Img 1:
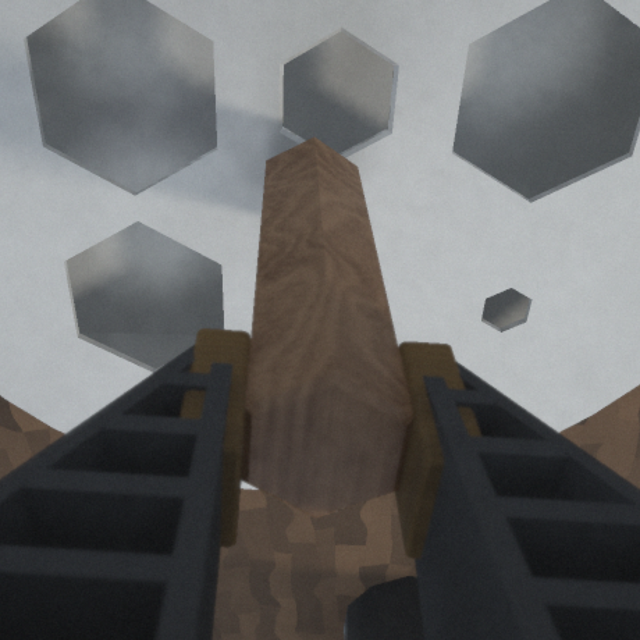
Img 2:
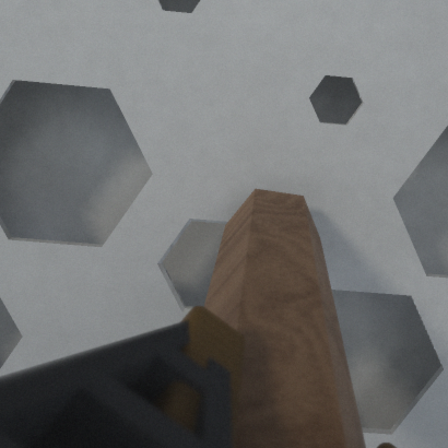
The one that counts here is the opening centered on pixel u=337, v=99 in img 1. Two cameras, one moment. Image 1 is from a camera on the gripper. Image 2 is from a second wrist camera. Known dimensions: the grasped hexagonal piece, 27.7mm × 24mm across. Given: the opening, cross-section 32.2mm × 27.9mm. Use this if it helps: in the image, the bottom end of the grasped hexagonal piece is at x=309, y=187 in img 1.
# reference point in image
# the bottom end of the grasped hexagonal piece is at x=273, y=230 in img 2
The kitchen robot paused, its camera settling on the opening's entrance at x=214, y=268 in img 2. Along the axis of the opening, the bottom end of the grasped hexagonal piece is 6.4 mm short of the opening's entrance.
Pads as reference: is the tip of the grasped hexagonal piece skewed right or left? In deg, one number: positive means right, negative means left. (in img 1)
0

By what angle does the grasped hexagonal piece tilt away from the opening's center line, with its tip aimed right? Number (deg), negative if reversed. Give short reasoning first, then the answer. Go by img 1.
Tip at x=309, y=187
50 mm back along its center line: x=314, y=270
If it were straight, that would be at x=311, y=281
The difference has a component of 4.0 px right
At about 4.71 px/mm, that's 4.0 / 4.71 = 0.8 mm
Its rear end leans asin(0.8 / 50) = 1° that way, so its tip points left
Answer: -1

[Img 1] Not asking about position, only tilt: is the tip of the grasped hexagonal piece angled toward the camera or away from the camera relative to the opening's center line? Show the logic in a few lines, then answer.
If it were straight, the grasped hexagonal piece would be seen about 23° from end-on
It's seen about 20° from end-on
Its rear end leans 23 - 20 = 3° toward the camera, so its tip points away from the camera
Answer: away

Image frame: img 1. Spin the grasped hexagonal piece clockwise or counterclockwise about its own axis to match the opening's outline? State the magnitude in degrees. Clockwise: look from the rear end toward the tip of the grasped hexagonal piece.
counterclockwise, 3°

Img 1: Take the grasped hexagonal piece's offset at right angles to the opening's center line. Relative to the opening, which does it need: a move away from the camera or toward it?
toward

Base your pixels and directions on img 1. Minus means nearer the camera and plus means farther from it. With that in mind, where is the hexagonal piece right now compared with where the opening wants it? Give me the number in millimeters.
+20.5 mm
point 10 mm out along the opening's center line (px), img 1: x=338, y=111
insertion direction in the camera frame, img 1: [0.04, -0.60, 0.80]
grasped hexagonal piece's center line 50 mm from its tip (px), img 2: x=272, y=310
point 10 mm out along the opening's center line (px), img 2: x=212, y=280
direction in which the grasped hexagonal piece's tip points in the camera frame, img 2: [0.00, -0.20, 0.98]
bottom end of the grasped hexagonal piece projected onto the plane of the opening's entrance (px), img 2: x=272, y=224
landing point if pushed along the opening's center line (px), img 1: x=309, y=178
